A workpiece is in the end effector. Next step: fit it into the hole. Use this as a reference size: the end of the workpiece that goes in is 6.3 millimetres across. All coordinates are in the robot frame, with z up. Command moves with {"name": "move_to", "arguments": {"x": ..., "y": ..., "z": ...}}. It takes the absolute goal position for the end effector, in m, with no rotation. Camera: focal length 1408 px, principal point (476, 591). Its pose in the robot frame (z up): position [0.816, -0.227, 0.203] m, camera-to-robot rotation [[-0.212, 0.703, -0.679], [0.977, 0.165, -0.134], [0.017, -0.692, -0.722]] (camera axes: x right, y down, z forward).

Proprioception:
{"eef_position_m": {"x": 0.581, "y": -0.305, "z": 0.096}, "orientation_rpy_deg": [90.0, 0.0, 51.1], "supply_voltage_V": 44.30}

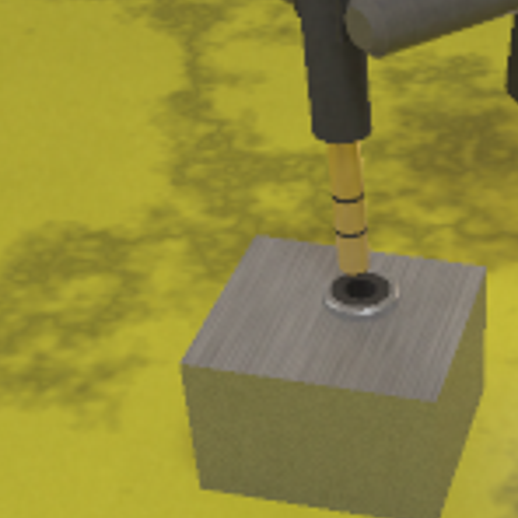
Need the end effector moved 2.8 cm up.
{"name": "move_to", "arguments": {"x": 0.581, "y": -0.305, "z": 0.124}}
